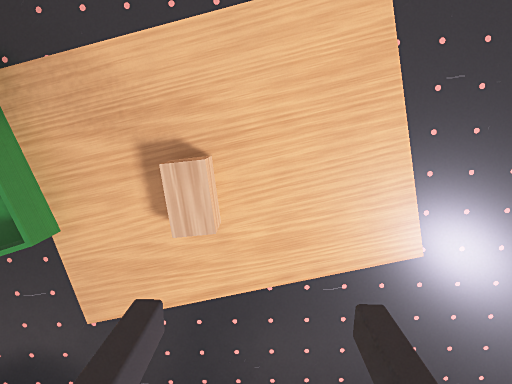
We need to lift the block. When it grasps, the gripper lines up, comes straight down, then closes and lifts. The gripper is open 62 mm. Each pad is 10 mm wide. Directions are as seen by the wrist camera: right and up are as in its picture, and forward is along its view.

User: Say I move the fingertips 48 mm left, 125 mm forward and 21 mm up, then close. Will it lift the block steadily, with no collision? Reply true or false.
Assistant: true

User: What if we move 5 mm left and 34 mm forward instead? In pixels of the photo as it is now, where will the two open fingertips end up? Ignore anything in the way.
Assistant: [176, 283] and [316, 286]

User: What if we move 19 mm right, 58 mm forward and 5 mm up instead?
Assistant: [234, 260] and [352, 262]
